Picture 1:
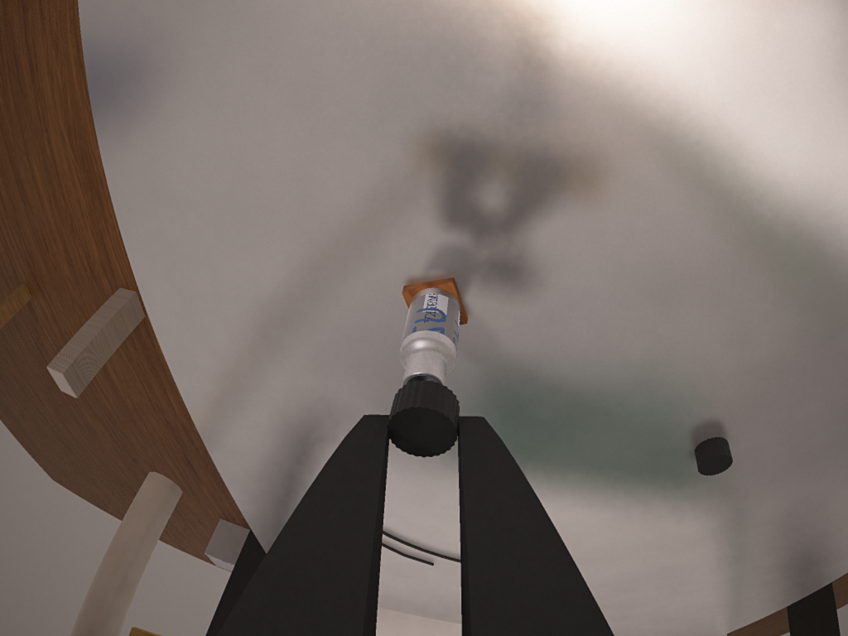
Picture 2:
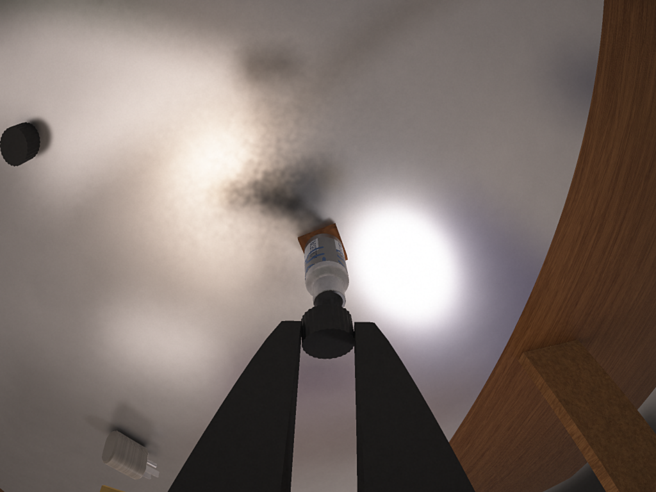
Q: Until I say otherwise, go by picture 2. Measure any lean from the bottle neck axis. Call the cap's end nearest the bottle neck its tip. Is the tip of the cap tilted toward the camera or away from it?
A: toward

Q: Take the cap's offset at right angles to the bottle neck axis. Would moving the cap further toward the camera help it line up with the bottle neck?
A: Yes

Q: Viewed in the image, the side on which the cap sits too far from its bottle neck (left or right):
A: Left

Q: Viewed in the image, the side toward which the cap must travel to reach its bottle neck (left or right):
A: Right
